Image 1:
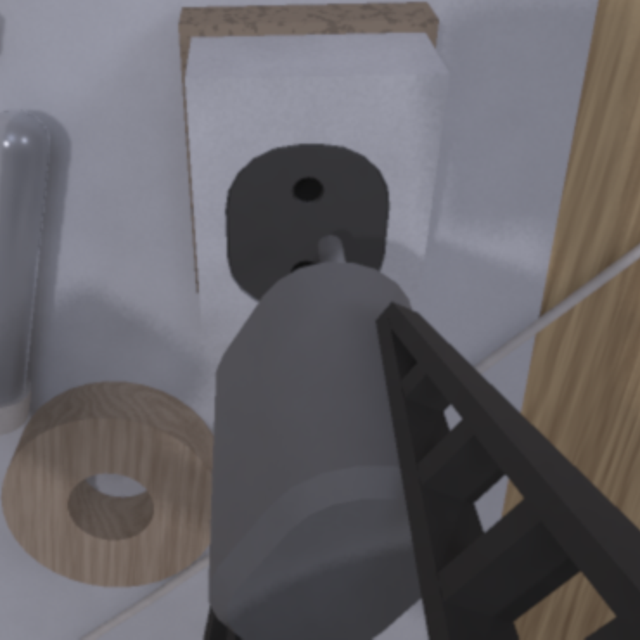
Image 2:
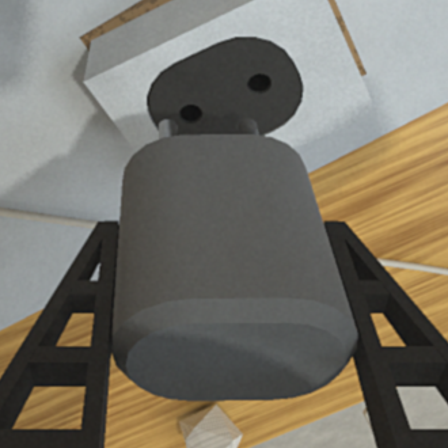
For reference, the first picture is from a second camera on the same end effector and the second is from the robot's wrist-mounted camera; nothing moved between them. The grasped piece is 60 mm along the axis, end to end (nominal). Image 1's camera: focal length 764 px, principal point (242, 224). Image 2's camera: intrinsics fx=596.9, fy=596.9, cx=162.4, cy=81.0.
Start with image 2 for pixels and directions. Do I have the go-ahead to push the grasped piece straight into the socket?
Not yet. Turn the grasped piece 29° counterclockwise, as seen from its back end. Move the grasped piece 4.9 mm right and 0.5 mm closer to the camera. Then push it straight in.

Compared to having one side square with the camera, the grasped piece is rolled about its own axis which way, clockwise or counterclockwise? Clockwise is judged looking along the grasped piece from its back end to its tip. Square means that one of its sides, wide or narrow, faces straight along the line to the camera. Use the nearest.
clockwise
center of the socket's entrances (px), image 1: (306, 233)
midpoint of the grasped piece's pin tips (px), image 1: (303, 281)
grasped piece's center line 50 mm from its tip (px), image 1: (329, 511)
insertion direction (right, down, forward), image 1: [0.00, -0.55, 0.83]
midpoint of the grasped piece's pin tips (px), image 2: (207, 124)
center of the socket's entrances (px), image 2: (224, 99)
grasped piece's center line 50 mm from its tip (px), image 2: (229, 306)
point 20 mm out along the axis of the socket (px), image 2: (232, 151)
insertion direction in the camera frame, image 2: [0.00, -0.55, 0.83]
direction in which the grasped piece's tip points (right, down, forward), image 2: [-0.01, -0.55, 0.83]
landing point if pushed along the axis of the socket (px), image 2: (205, 103)
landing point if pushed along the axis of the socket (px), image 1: (300, 253)
